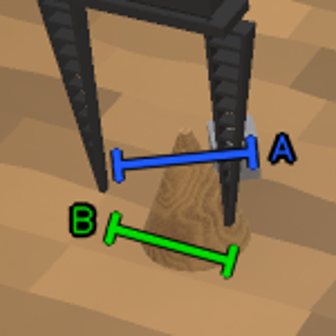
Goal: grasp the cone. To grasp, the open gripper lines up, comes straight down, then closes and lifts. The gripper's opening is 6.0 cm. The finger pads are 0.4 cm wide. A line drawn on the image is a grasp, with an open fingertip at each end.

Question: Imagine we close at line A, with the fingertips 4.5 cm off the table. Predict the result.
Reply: It's held firmly, and lifts cleanly.
